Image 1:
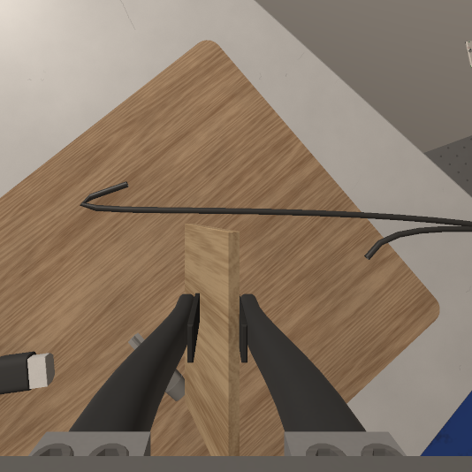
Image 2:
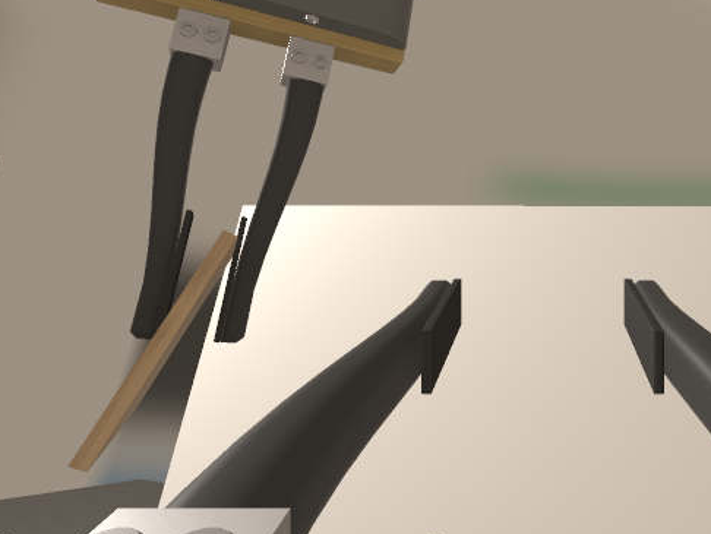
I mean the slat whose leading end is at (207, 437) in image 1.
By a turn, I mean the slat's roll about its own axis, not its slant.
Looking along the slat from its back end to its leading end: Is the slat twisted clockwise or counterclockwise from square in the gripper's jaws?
counterclockwise
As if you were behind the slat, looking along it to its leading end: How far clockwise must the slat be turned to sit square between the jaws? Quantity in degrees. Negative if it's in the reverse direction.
19
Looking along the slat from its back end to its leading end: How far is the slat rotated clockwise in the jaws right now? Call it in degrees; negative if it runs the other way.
-19
